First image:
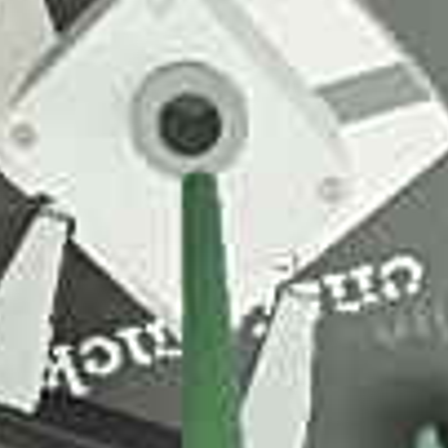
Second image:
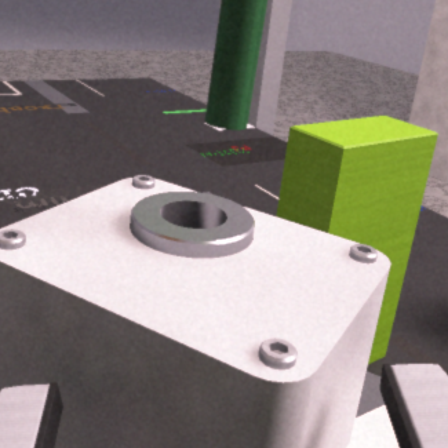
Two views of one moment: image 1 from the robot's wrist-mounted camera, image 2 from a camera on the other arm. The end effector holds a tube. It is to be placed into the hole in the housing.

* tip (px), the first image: (199, 188)
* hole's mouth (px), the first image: (189, 125)
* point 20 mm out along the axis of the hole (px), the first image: (186, 158)
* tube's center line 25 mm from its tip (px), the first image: (202, 239)
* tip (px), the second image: (225, 123)
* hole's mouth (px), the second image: (193, 214)
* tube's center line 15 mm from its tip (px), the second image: (238, 38)
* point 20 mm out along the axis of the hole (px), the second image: (203, 115)
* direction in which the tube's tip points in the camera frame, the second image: [-0.14, 0.93, 0.33]
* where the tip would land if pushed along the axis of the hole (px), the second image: (213, 226)
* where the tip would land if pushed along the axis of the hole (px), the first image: (201, 154)
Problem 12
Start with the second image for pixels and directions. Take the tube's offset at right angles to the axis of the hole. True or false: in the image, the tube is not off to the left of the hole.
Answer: True
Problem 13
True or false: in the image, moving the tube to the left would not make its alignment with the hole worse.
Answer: True
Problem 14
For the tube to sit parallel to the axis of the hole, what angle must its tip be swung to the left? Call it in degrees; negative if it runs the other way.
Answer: -2
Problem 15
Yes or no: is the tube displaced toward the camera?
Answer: Yes
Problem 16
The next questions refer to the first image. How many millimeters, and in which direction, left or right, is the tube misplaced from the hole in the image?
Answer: 3 mm, right
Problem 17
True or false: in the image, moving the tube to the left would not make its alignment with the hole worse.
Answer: True
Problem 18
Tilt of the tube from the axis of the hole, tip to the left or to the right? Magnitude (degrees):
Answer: 2 deg left
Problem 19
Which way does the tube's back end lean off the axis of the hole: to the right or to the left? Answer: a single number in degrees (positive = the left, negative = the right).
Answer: -2
